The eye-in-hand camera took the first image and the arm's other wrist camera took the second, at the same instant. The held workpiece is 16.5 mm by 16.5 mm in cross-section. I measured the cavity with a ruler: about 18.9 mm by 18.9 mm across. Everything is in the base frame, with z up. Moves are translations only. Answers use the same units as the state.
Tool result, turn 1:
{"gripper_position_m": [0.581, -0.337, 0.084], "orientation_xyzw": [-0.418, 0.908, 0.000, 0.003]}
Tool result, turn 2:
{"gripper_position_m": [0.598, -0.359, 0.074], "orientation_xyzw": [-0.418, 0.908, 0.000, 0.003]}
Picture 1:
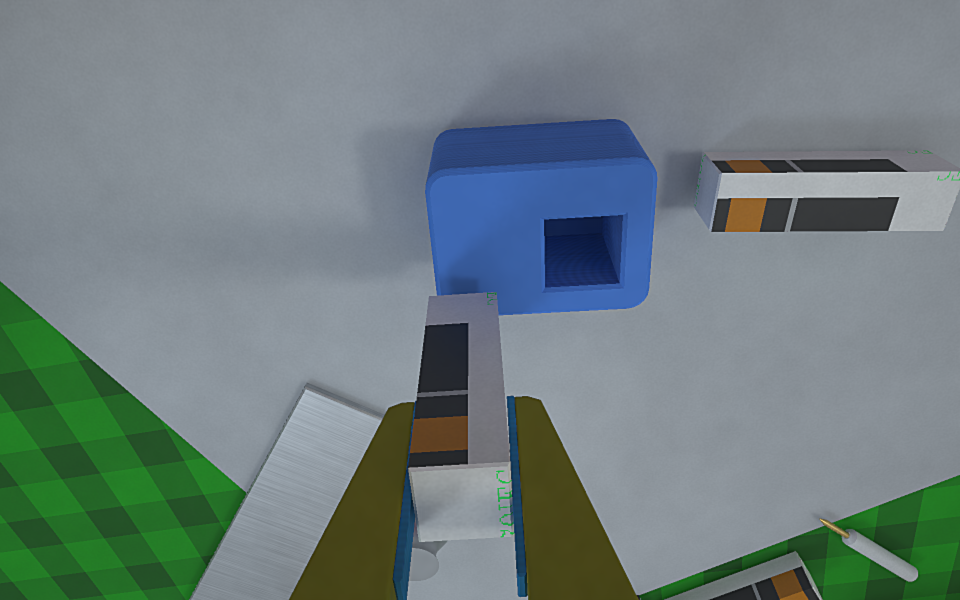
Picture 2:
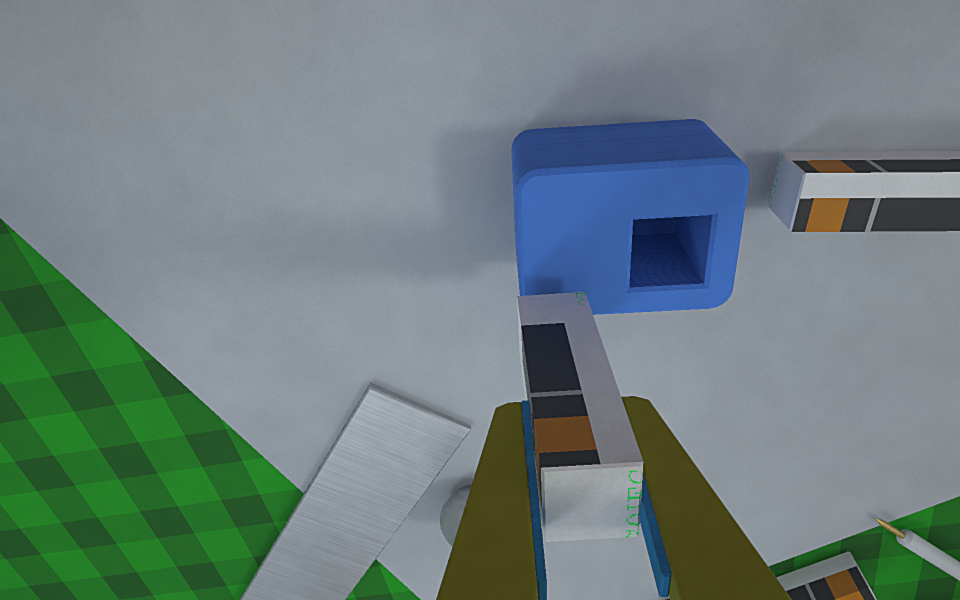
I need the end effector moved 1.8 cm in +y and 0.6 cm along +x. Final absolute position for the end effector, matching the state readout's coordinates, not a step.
[0.604, -0.341, 0.074]
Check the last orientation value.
[-0.418, 0.908, 0.000, 0.003]
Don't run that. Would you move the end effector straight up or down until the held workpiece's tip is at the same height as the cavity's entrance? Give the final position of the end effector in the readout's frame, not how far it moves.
[0.598, -0.359, 0.067]
